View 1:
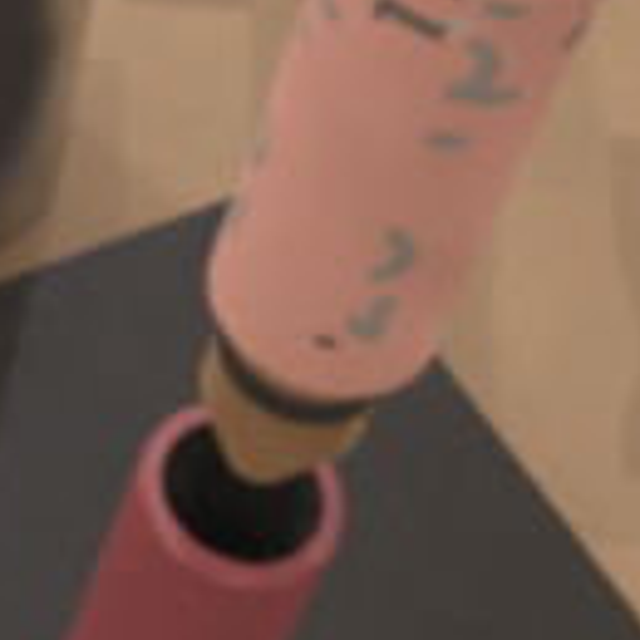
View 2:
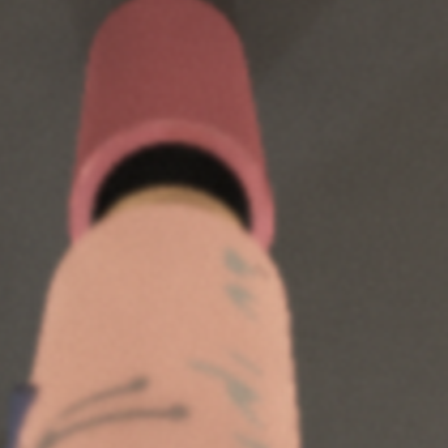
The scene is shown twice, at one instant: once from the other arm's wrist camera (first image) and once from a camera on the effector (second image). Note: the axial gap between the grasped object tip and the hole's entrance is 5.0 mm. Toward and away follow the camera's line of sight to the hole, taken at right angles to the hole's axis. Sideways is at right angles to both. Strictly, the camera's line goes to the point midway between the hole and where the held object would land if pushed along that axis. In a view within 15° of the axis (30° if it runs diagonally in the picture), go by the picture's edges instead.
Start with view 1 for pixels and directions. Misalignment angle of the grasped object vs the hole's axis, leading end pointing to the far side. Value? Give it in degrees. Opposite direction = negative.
-2
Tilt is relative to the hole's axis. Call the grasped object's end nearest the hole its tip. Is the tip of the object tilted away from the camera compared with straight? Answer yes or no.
no
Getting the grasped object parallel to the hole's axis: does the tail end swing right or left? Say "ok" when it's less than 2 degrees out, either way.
ok
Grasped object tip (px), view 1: (259, 452)
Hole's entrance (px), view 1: (242, 489)
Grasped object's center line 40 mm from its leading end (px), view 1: (412, 89)
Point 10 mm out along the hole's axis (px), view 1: (276, 416)
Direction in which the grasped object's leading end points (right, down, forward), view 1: [-0.21, 0.74, 0.64]
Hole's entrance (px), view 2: (171, 220)
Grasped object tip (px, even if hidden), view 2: (171, 238)
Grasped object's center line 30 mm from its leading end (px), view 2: (164, 379)
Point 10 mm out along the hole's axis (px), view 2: (172, 256)
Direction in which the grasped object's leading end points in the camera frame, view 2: [-0.04, -0.41, 0.91]
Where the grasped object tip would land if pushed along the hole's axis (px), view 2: (171, 221)
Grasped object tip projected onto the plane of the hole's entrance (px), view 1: (242, 489)
